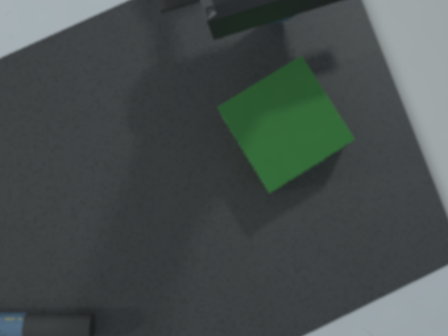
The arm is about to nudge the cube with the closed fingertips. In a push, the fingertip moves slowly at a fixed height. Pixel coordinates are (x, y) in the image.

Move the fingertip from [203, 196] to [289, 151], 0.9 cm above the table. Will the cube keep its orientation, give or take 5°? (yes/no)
no
